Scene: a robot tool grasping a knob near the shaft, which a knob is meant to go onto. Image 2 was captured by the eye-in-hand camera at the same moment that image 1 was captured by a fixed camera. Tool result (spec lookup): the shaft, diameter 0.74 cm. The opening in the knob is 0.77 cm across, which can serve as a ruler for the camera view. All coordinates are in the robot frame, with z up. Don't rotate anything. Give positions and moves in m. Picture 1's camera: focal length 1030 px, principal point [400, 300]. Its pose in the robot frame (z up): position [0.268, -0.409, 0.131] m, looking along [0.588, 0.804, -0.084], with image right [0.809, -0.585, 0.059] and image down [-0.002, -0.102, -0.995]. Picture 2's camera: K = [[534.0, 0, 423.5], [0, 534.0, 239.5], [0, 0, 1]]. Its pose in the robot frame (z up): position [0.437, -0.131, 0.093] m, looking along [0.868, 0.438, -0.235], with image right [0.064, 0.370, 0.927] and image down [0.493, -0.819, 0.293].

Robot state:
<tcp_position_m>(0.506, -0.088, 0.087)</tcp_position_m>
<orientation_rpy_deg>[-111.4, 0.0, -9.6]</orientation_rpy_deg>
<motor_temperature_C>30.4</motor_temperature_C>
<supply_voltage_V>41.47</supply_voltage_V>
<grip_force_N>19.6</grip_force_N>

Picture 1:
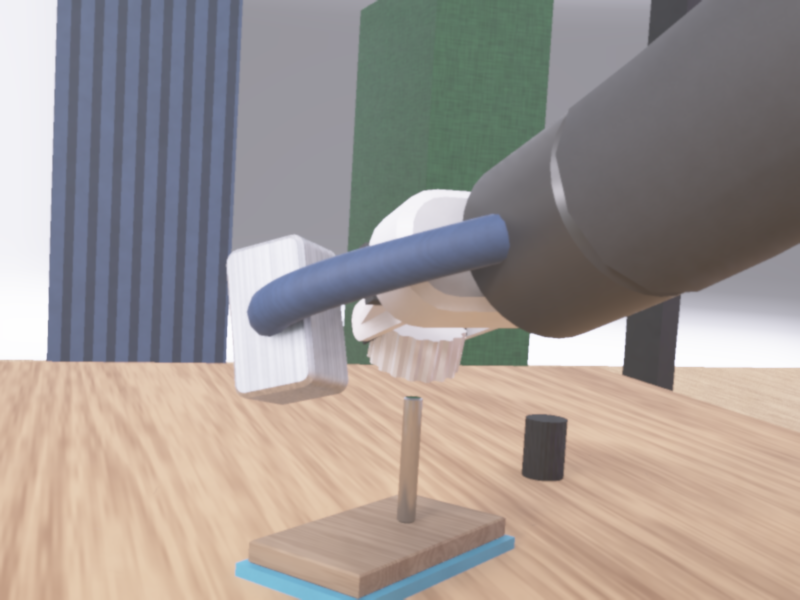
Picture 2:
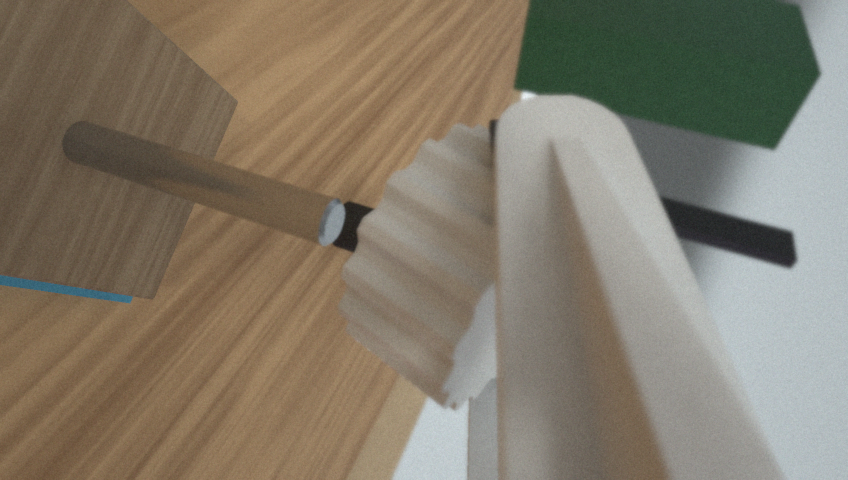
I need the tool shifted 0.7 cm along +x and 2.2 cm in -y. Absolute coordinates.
(0.513, -0.110, 0.087)
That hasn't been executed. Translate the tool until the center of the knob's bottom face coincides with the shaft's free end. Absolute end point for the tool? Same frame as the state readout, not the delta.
(0.505, -0.091, 0.074)
